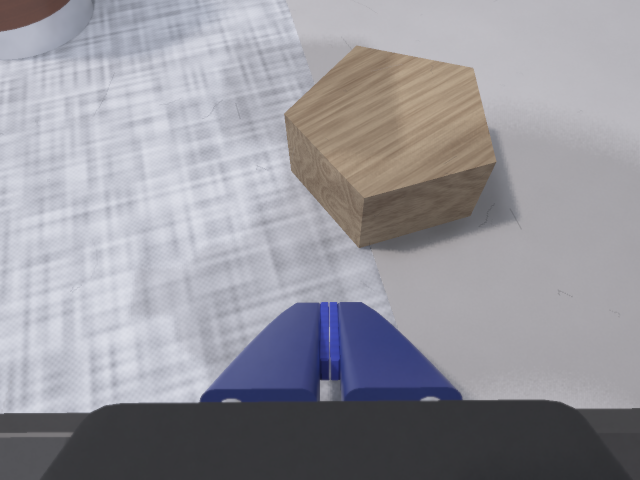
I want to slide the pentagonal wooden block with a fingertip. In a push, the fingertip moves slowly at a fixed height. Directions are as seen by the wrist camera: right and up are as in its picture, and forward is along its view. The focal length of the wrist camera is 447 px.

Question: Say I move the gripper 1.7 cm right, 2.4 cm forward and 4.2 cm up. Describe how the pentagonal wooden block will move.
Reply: It slides along with almost no turn.
